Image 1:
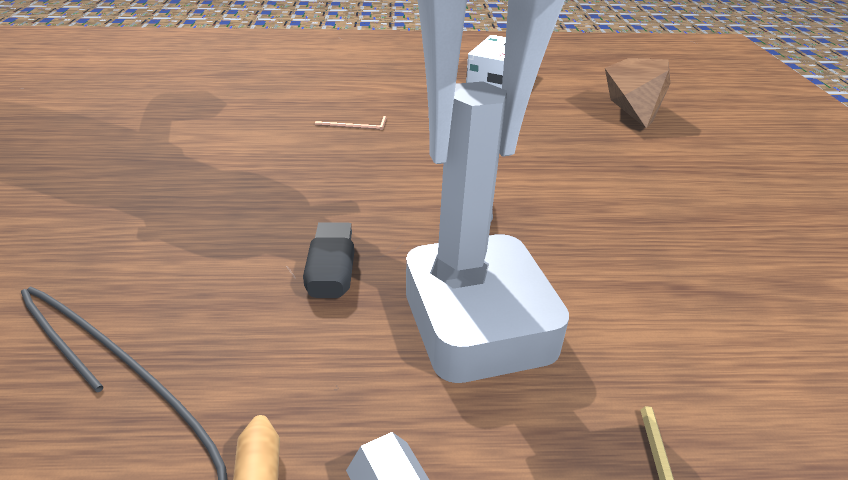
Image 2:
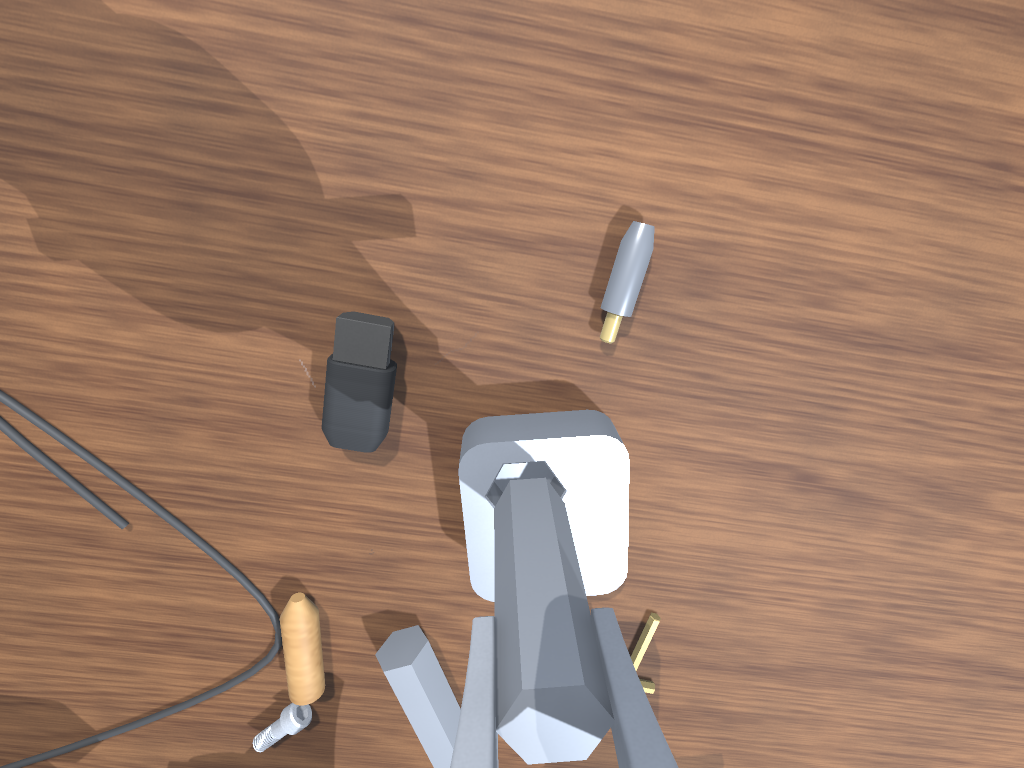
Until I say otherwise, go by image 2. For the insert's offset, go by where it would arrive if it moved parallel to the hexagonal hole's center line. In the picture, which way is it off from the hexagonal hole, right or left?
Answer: right
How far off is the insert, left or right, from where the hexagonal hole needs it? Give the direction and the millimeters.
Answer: 0.8 mm right
